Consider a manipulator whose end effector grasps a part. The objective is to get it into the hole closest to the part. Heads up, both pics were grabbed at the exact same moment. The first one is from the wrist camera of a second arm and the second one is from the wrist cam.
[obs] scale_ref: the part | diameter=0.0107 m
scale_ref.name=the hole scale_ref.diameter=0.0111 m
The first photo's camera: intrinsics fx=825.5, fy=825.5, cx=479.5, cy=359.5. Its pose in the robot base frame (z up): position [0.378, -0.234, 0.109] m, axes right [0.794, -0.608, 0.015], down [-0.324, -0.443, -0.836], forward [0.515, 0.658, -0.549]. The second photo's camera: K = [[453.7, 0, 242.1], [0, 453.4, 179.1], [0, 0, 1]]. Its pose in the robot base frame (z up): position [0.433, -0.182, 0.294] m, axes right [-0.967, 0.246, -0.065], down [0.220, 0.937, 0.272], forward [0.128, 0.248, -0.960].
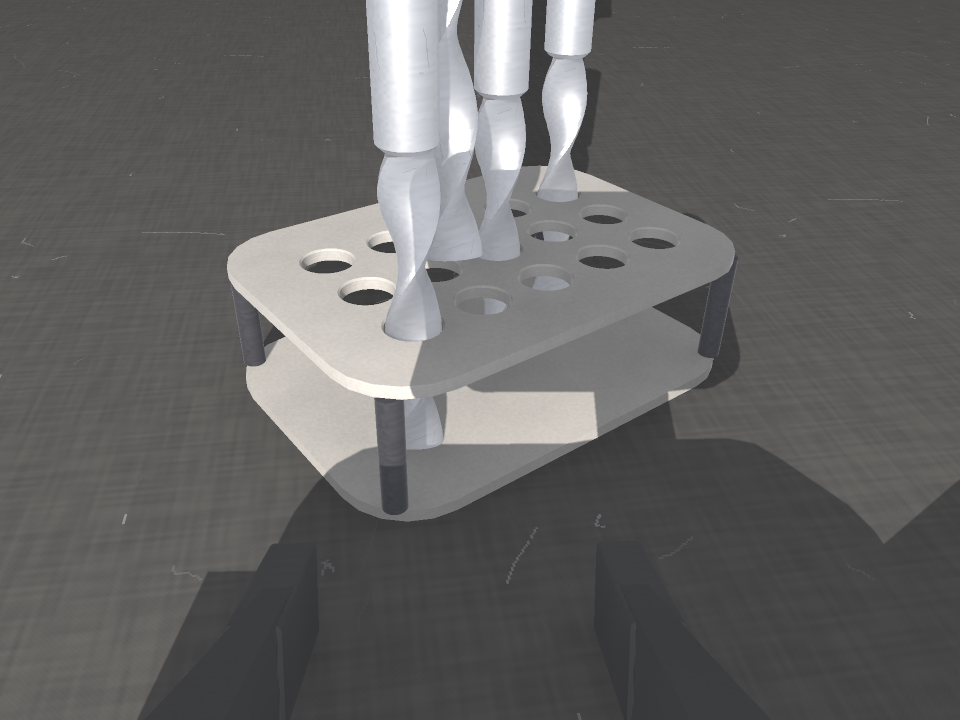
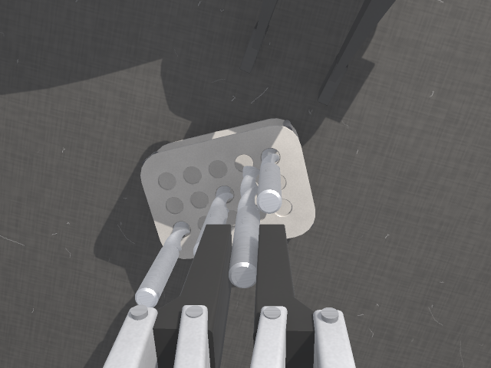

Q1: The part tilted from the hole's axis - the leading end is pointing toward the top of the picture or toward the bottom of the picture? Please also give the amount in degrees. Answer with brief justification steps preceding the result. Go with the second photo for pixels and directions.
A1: Leading end at [252, 170]
50 mm back along its center line: [249, 205]
If it were straight, that would be at [247, 197]
The difference has a component of 8.5 px toward the bottom of the picture
At about 2.0 px/mm, that's 8.5 / 2.0 = 4.2 mm
Its back end leans asin(4.2 / 50) = 5° that way, so its leading end points toward the top of the picture
So: up, 5°

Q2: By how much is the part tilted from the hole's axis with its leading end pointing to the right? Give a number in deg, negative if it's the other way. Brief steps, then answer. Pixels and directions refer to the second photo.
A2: Leading end at [252, 170]
50 mm back along its center line: [249, 205]
If it were straight, that would be at [247, 197]
The difference has a component of 1.9 px to the right
At about 2.11 px/mm, that's 1.9 / 2.11 = 0.9 mm
Its back end leans asin(0.9 / 50) = 1° that way, so its leading end points to the left
So: -1

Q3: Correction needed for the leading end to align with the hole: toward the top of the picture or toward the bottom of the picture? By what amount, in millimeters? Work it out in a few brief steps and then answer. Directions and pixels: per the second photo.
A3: Leading end at [252, 170], hole at [243, 163]
Gap along the axis ≈ 9.6 mm
Pushed straight in, it lands at [252, 166]
Its miss has a component of 2.5 px toward the bottom of the picture
Scale that way ≈ 1.62 px/mm
Offset = 2.5 / 1.62 = 1.5 mm
So: up, 1.5 mm
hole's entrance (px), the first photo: [482, 299]
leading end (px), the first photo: [454, 256]
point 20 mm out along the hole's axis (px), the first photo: [484, 203]
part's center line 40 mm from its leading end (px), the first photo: [442, 28]
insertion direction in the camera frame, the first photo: [-0.01, 0.84, 0.55]
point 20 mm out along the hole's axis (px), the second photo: [241, 172]
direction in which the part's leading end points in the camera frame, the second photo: [0.05, -0.35, 0.93]
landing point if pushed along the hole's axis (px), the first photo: [454, 300]

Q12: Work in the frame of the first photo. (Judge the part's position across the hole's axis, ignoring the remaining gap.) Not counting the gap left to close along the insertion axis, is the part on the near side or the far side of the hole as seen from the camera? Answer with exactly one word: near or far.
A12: near

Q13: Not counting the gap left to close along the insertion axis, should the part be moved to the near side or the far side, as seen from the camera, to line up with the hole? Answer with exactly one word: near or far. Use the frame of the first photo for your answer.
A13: far
